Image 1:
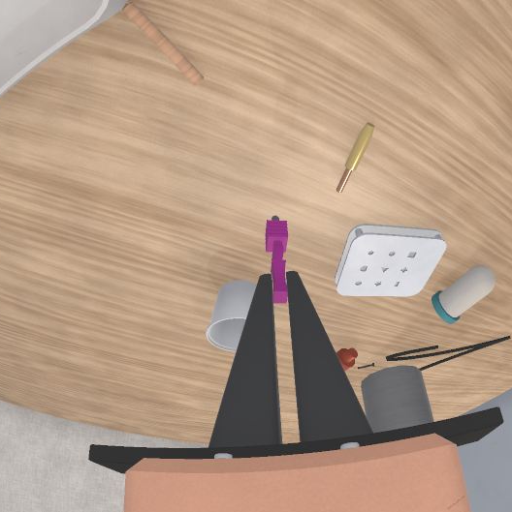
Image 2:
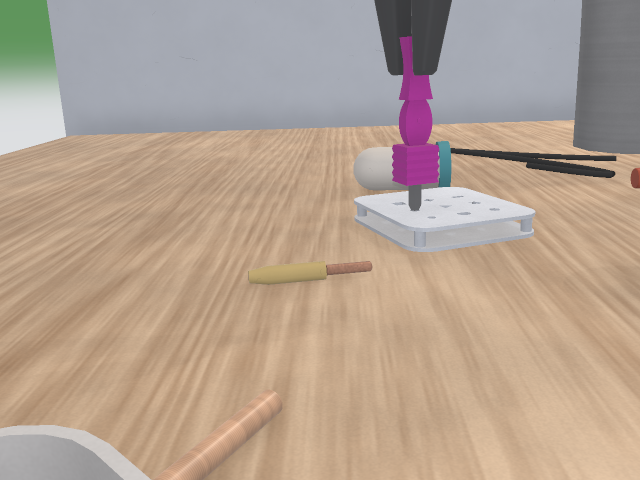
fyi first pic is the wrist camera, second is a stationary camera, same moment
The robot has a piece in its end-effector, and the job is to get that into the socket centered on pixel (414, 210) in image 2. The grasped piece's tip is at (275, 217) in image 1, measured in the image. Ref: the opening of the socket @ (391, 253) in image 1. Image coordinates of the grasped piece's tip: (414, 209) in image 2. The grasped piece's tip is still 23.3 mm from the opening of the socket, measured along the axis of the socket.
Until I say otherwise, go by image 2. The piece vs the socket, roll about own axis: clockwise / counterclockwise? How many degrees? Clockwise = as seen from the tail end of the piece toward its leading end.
Can't tell exactly from this view: somewhere between 23° clockwise and 9° counterclockwise. I'd look again from closer, or from another side.
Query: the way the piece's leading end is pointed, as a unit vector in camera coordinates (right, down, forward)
[0.03, 0.96, 0.27]
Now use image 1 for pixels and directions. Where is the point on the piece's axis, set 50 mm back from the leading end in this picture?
(280, 295)
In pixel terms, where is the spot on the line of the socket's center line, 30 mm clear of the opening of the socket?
(403, 287)
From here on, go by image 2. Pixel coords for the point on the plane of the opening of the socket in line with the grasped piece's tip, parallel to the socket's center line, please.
(414, 280)
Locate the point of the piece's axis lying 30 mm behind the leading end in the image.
(415, 111)
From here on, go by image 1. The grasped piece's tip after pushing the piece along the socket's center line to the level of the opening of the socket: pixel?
(273, 190)
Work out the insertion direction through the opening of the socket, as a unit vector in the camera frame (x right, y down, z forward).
[-0.08, -0.77, 0.64]
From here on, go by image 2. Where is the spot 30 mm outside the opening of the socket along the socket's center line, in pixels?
(415, 146)
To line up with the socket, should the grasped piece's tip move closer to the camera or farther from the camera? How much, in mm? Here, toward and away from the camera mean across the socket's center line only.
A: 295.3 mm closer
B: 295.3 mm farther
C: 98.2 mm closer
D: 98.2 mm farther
D
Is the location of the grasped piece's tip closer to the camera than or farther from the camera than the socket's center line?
closer
